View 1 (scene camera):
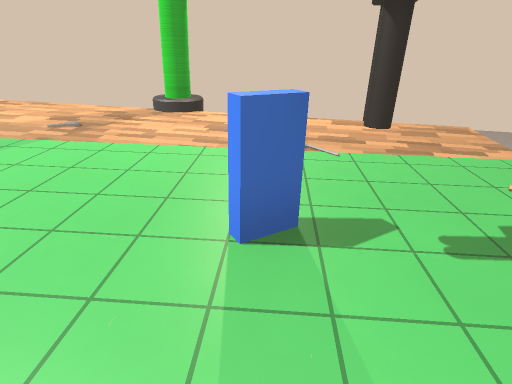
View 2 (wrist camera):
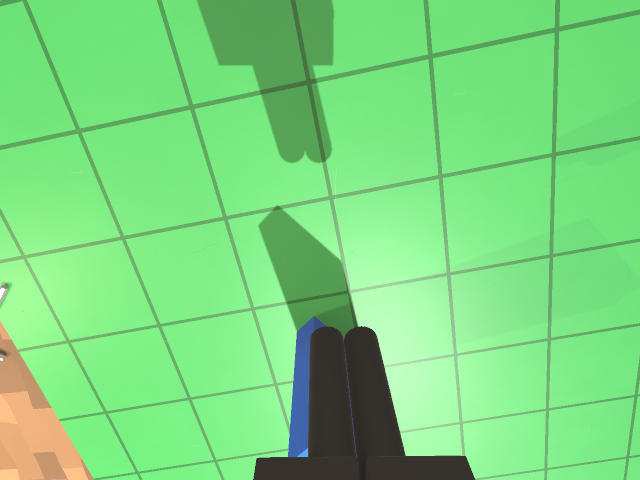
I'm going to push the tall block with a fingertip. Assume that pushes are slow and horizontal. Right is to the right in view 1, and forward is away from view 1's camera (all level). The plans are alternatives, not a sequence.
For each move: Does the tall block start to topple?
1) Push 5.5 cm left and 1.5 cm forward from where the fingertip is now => Yes
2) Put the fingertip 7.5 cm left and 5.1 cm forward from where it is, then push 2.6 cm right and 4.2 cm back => Yes
